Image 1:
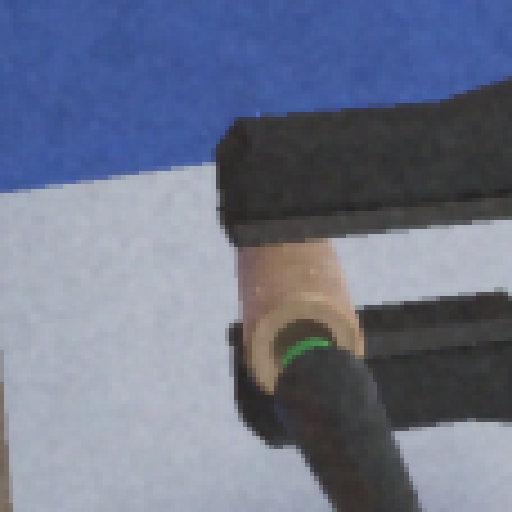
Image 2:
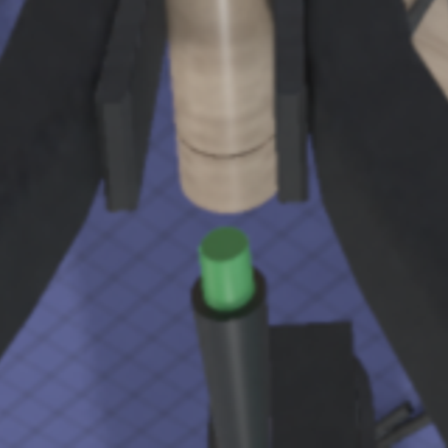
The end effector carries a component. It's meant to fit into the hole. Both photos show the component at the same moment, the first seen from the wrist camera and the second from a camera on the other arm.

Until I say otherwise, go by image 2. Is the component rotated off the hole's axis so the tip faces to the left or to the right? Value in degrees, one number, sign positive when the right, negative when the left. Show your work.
Tip at [223, 243]
10 mm back along its center line: [234, 342]
If it were straight, that would be at [230, 333]
The difference has a component of 3.6 px to the right
At about 12.09 px/mm, that's 3.6 / 12.09 = 0.3 mm
Its rear end leans asin(0.3 / 10) = 2° that way, so its tip points to the left
So: -2

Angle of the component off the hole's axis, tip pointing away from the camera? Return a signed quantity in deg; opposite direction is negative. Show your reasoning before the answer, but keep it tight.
Tip at [223, 243]
10 mm back along its center line: [234, 342]
If it were straight, that would be at [230, 333]
The difference has a component of 10.4 px nearer to the camera
At about 10.55 px/mm, that's 10.4 / 10.55 = 1.0 mm
Its rear end leans asin(1.0 / 10) = 6° that way, so its tip points further from the camera
So: 6

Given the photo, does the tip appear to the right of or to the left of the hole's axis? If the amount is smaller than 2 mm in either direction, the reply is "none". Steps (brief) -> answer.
Tip at [223, 243], hole at [232, 175]
Gap along the axis ≈ 6.9 mm
Pushed straight in, it lands at [219, 177]
Its miss has a component of 13.7 px to the left
Scale that way ≈ 12.83 px/mm
Offset = 13.7 / 12.83 = 1.1 mm
So: none

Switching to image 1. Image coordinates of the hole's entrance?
[304, 350]

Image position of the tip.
[311, 367]

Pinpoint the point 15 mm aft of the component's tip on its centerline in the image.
[354, 455]

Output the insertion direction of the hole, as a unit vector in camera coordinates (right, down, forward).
[-0.25, -0.25, 0.93]

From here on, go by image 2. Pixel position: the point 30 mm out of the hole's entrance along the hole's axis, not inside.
[249, 439]

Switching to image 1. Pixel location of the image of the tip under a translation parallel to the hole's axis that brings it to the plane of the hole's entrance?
[305, 335]

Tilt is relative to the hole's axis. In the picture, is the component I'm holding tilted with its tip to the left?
Yes
